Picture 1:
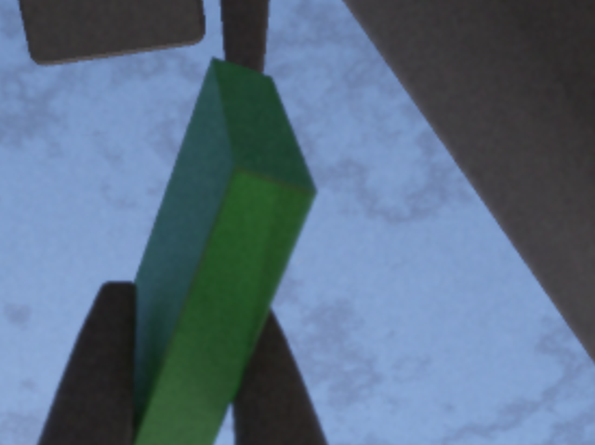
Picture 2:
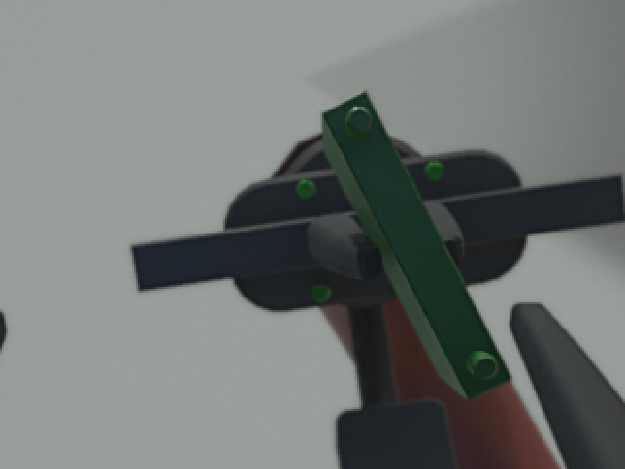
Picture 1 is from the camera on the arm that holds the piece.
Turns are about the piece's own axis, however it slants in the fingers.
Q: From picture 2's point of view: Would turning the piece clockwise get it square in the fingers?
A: yes
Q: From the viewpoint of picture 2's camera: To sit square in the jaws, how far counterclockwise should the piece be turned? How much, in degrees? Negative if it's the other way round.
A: -19
